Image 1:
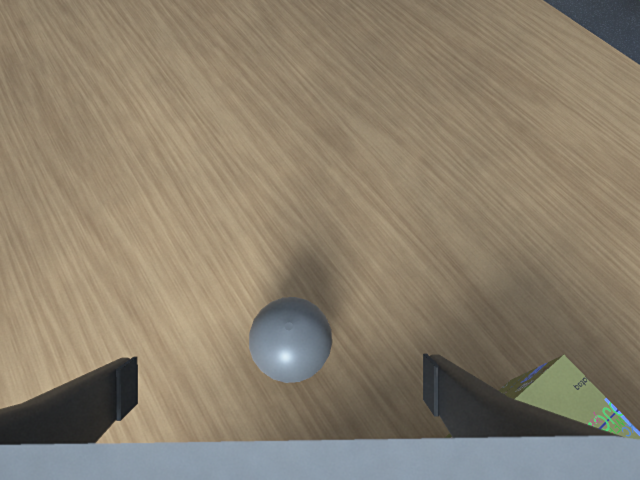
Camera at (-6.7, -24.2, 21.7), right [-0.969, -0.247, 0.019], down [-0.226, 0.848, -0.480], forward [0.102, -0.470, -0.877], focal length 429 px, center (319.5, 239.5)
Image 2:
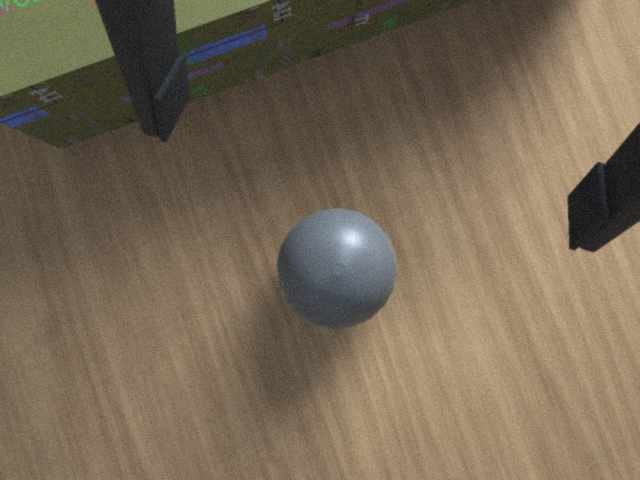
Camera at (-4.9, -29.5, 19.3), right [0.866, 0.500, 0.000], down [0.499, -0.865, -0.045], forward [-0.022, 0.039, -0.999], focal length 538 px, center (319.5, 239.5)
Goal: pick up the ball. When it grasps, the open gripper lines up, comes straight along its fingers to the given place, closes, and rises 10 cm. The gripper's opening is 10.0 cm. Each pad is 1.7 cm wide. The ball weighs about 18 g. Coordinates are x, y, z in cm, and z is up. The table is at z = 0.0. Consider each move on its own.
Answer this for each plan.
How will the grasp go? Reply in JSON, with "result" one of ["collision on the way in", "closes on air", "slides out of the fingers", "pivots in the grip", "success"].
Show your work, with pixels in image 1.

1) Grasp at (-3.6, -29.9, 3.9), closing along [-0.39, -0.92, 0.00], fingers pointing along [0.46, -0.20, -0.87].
Open fingertips: (192, 407) and (344, 231)
Their height above the table: 3.9 cm
Way in: clear.
The fingers overlap it by 0.5 cm from their tips.
They meet a corner or a slope.
That's too steep for friction to hold.
Answer: {"result": "slides out of the fingers"}

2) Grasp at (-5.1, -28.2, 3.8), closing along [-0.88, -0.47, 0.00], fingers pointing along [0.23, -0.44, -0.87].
Open fingertips: (175, 387) and (413, 331)
Their height above the table: 3.8 cm
Way in: clear.
Between the pads: nothing. They close 0.4 cm short of it.
Answer: {"result": "closes on air"}

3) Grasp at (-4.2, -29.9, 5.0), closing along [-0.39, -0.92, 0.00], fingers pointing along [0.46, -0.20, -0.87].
Open fingertips: (200, 409) and (357, 223)
Their height above the table: 5.0 cm
Way in: clear.
Between the pads: nothing. They close 0.8 cm short of it.
Answer: {"result": "closes on air"}
